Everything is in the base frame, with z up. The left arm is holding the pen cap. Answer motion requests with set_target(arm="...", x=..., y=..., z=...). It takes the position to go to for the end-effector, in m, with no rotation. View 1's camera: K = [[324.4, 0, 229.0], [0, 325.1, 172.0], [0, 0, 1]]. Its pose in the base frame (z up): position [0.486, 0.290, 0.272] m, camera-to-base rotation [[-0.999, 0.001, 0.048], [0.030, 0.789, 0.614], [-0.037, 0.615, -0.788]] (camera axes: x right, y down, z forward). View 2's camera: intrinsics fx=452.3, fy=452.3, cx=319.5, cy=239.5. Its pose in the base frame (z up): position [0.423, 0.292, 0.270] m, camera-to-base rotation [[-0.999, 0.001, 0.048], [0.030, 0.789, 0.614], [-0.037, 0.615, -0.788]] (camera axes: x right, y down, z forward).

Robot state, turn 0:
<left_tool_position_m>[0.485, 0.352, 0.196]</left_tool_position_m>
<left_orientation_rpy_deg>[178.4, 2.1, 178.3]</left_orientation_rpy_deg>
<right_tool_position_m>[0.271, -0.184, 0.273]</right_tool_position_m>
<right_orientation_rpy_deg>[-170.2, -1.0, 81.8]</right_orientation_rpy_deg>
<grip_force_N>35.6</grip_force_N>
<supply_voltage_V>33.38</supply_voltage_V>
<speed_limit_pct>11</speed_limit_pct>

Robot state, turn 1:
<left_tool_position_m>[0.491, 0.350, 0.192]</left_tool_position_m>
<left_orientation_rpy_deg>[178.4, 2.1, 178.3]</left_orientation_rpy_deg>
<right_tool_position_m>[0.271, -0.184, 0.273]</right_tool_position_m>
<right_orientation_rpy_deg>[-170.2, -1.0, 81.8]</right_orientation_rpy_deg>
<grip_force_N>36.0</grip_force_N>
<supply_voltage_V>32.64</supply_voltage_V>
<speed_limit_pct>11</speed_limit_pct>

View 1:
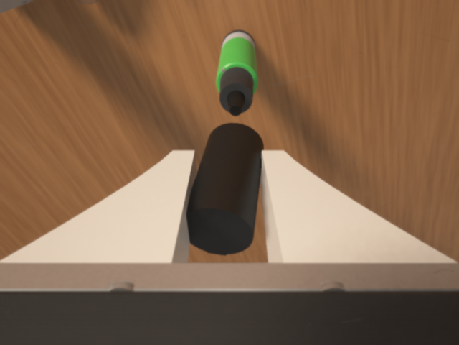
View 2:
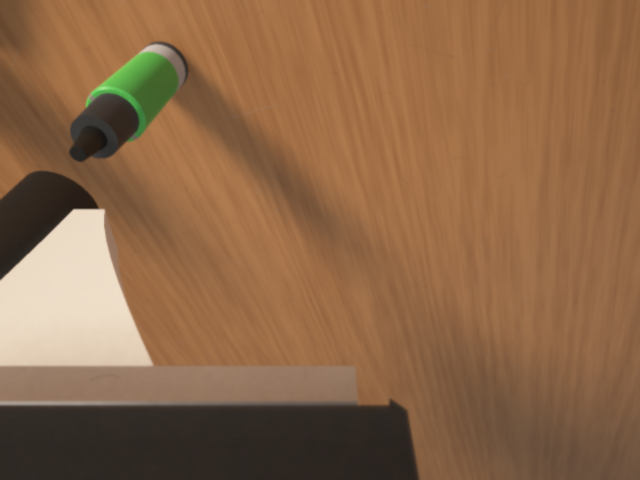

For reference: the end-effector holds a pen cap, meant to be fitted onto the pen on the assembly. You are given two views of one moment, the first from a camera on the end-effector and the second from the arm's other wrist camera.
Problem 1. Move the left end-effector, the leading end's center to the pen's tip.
set_target(arm="left", x=0.491, y=0.344, z=0.179)
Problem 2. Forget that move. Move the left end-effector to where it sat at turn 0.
set_target(arm="left", x=0.485, y=0.352, z=0.196)
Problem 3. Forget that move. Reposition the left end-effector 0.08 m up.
set_target(arm="left", x=0.491, y=0.350, z=0.272)
